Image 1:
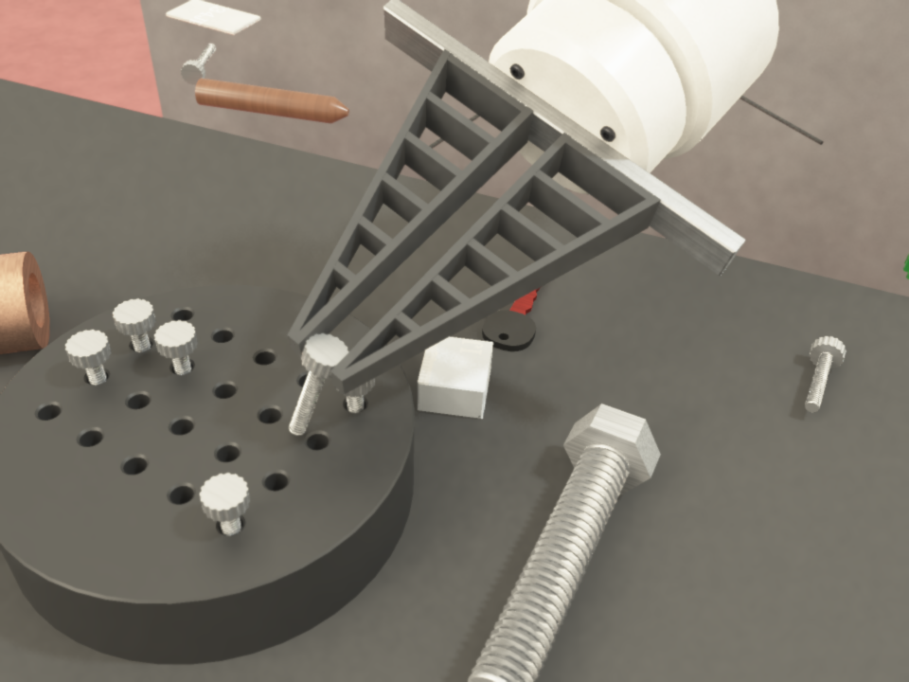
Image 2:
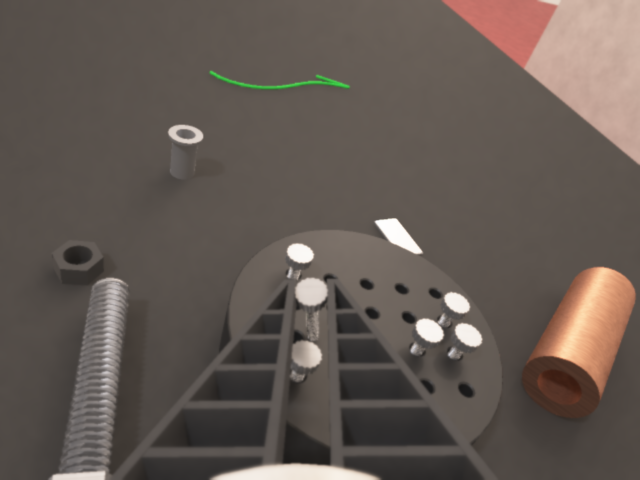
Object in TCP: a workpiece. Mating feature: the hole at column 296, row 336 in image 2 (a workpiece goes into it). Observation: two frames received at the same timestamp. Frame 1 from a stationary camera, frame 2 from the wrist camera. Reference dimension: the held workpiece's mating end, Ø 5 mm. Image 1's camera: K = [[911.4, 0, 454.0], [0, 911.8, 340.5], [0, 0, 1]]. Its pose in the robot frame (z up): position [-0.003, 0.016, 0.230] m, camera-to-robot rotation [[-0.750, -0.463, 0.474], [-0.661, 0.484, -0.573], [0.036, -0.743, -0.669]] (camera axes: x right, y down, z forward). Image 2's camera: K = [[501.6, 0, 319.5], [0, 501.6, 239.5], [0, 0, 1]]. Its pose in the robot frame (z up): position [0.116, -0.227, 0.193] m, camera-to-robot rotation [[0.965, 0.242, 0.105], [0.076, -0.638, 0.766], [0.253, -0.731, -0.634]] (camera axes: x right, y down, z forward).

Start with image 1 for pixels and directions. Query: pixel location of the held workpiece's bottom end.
(297, 429)
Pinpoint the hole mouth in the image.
(317, 440)
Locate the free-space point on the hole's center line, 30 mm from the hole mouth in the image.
(310, 365)
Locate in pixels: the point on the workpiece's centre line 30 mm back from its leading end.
(323, 359)
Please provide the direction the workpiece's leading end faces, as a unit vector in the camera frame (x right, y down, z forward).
[-0.35, 0.69, 0.64]
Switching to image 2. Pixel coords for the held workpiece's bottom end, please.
(313, 336)
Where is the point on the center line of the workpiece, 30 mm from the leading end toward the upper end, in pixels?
(311, 297)
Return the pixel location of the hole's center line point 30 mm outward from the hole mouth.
(314, 287)
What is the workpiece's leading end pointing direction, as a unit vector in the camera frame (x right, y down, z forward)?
[0.01, 0.63, 0.78]
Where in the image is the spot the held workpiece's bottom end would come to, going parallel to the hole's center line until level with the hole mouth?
(312, 337)
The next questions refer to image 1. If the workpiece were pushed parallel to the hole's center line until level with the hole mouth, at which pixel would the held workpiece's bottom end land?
(297, 431)
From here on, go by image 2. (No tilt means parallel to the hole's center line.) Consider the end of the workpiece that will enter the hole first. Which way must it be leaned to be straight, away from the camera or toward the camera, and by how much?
Toward the camera, 14°
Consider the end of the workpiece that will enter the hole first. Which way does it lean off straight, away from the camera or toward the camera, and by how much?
Away from the camera, 14°
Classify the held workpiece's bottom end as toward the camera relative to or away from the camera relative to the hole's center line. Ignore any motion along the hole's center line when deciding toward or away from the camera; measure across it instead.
Away
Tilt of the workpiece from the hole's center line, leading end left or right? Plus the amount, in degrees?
Right, 12 degrees
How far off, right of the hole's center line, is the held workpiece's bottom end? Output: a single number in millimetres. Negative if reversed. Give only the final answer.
6.5
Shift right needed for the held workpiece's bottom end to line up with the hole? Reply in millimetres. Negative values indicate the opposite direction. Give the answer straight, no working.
-6.5
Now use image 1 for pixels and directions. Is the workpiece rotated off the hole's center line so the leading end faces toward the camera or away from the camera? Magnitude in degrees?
Away, 5 degrees
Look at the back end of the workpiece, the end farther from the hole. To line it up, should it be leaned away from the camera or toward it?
Away
